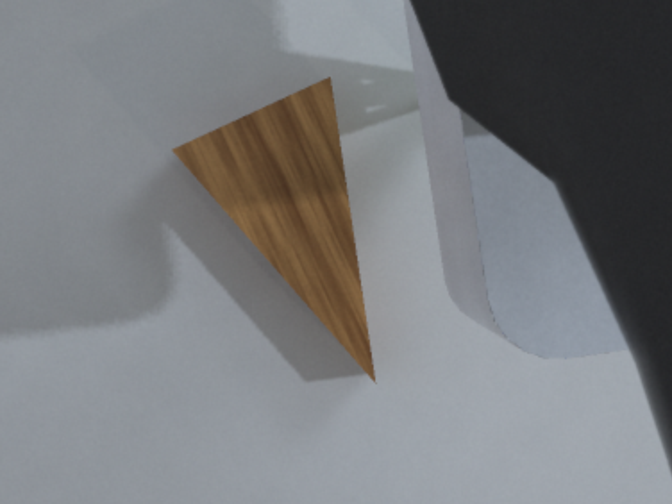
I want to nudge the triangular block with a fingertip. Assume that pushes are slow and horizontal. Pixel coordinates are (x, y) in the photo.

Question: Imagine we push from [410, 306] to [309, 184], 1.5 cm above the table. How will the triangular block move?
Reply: It slides along with almost no turn.
